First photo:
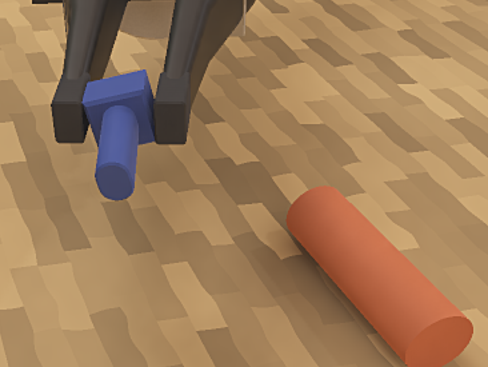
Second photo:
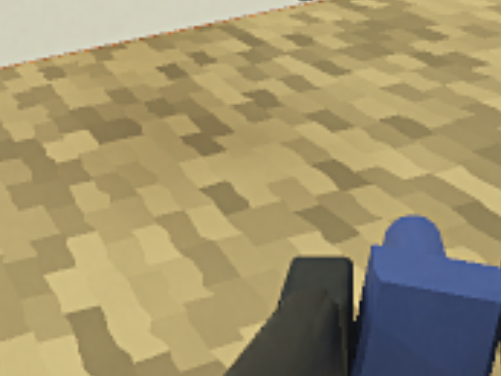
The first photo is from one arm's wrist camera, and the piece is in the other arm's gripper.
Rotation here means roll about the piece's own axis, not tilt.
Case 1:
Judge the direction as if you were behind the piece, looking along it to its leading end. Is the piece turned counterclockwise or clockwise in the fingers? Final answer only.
Clockwise
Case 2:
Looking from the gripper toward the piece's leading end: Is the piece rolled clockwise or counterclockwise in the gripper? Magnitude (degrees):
Clockwise, 12°
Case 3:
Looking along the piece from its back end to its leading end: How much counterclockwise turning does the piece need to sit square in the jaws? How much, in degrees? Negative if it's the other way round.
12
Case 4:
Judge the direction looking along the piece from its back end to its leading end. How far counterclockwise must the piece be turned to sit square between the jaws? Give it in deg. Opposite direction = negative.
12
